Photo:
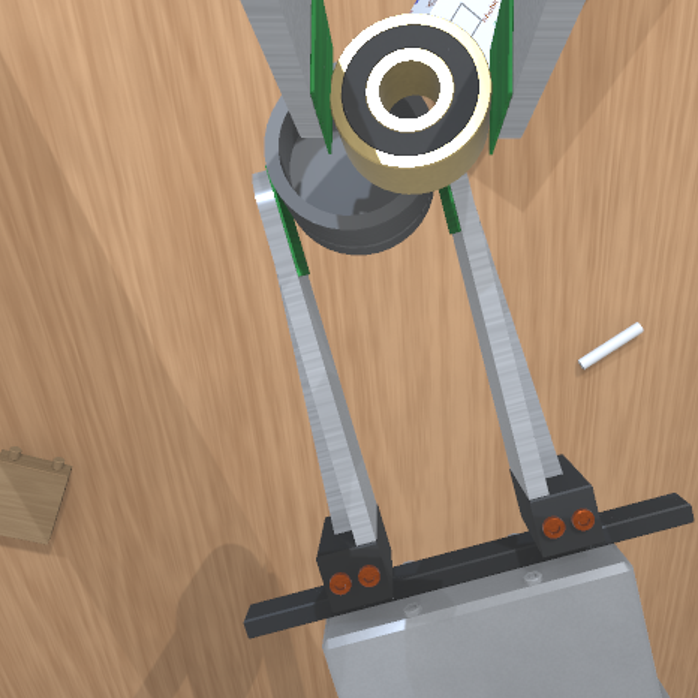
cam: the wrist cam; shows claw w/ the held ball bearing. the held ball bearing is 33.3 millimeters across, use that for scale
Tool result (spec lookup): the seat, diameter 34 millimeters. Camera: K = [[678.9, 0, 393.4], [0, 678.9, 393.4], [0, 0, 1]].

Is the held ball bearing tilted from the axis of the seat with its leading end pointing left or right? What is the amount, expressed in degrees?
Right, 3°
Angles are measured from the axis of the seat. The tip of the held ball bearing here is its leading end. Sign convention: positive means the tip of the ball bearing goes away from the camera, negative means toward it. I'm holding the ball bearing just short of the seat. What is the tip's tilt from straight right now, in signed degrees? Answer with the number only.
-3
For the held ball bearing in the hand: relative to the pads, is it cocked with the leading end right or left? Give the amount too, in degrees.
Right, 5°
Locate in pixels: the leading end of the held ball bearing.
(414, 122)
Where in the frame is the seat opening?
(349, 144)
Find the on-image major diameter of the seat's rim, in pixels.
144 px
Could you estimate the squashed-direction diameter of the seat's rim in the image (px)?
139 px
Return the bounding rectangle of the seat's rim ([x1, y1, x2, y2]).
[278, 74, 420, 214]
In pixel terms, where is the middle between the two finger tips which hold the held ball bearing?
(411, 101)
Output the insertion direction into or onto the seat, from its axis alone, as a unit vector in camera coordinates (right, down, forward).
[0.05, 0.05, 1.00]
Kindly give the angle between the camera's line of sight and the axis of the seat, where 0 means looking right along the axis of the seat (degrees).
24°
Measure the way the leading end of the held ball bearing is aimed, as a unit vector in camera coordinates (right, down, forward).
[0.10, 0.09, 0.99]
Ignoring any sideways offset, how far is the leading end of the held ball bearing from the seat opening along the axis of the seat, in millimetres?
7.8 mm
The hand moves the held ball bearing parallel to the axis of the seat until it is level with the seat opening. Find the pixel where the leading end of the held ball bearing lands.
(415, 137)
